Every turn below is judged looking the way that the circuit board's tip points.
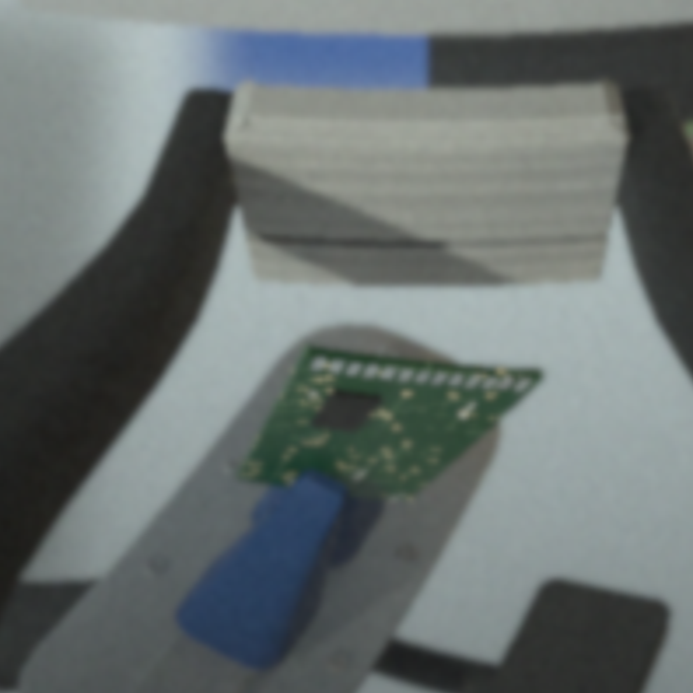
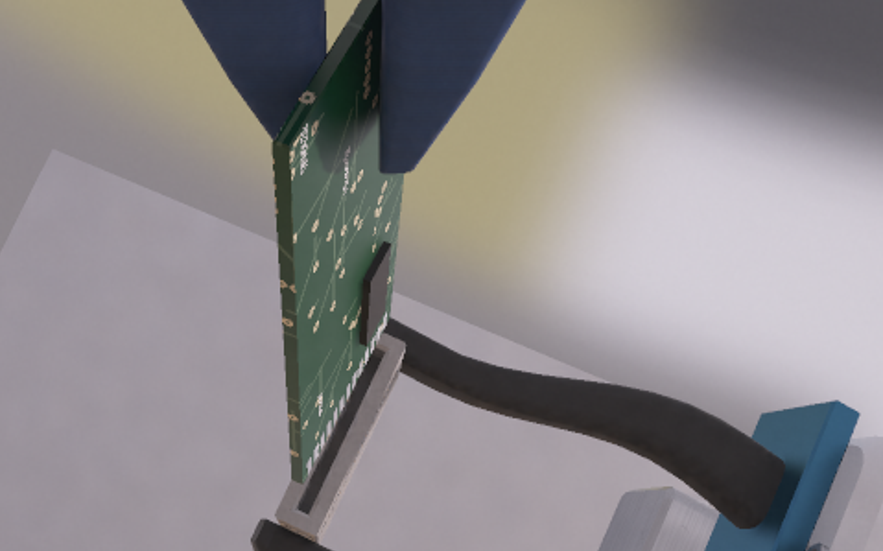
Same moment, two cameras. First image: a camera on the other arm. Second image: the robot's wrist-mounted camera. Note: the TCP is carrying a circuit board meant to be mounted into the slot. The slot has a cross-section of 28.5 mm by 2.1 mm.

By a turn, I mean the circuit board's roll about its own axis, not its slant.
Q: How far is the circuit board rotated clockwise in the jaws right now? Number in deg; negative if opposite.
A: 25
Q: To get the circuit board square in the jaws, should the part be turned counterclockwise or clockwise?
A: Counterclockwise
